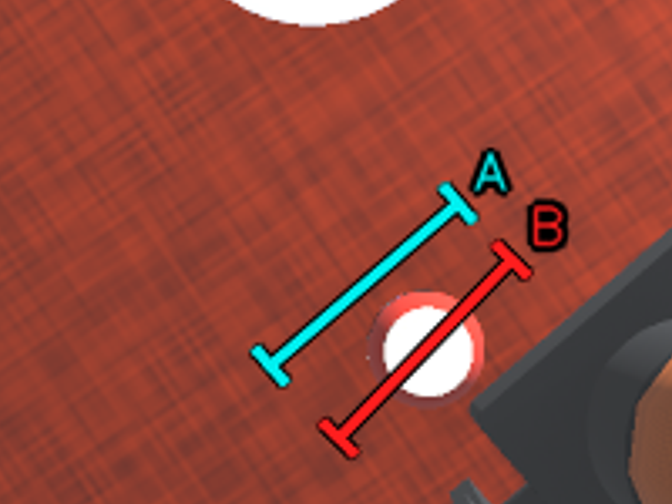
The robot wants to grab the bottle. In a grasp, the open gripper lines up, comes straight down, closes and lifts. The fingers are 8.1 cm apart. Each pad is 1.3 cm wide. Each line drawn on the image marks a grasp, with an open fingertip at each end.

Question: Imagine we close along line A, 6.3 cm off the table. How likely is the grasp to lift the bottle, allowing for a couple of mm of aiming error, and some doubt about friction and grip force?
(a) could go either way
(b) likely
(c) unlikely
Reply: c
